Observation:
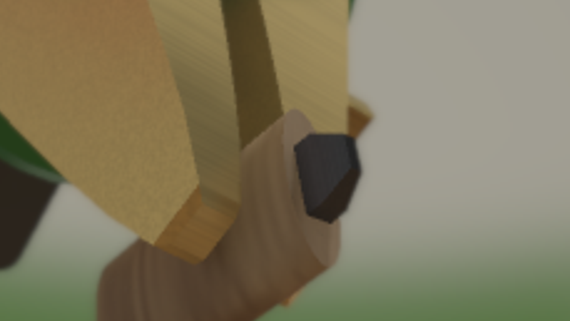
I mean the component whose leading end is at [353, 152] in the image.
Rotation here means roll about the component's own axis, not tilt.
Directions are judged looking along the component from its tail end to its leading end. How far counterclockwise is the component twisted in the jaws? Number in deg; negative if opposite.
-9.0
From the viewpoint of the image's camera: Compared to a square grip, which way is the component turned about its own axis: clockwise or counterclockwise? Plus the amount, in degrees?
9.0 deg counterclockwise
